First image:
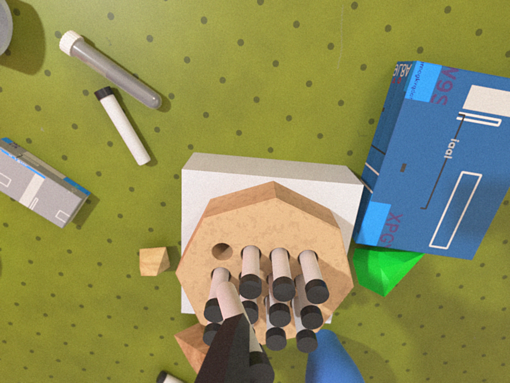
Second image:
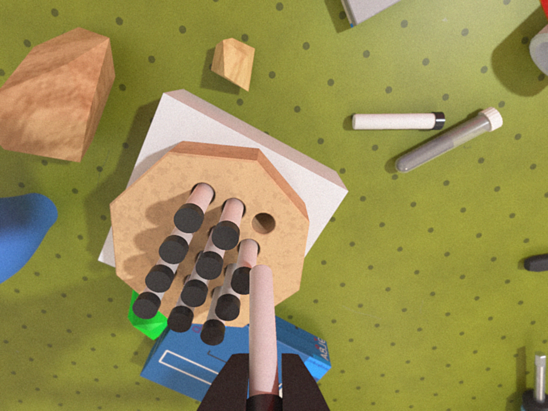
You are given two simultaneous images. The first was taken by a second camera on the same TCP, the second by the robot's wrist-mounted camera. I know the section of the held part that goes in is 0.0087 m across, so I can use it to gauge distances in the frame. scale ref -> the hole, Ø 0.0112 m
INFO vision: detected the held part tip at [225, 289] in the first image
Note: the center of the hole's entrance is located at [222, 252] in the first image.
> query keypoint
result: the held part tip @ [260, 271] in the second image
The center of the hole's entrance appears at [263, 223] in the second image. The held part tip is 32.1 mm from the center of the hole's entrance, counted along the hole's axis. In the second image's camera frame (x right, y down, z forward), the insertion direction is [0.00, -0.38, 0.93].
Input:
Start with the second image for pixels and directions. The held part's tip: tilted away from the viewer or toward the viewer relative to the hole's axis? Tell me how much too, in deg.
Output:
toward, 18°

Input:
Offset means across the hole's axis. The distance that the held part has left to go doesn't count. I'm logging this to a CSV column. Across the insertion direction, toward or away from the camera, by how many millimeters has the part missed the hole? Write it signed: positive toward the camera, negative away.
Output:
-4.9

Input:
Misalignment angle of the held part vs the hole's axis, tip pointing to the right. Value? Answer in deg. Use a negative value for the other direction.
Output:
-4
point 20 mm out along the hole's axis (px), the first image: [218, 275]
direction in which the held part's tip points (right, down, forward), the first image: [-0.27, -0.20, 0.94]
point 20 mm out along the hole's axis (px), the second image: [261, 244]
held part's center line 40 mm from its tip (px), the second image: [263, 379]
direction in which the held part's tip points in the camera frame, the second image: [-0.05, -0.65, 0.76]
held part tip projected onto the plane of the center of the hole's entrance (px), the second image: [263, 233]
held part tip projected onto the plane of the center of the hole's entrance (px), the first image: [230, 249]
